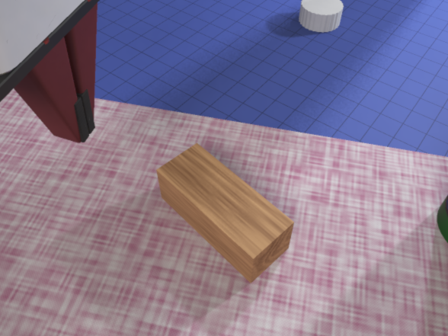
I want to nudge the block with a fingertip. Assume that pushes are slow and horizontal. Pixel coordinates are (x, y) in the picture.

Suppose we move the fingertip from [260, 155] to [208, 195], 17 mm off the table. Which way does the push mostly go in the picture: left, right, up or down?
left

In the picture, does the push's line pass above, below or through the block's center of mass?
Above it

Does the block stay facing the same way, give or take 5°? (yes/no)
no
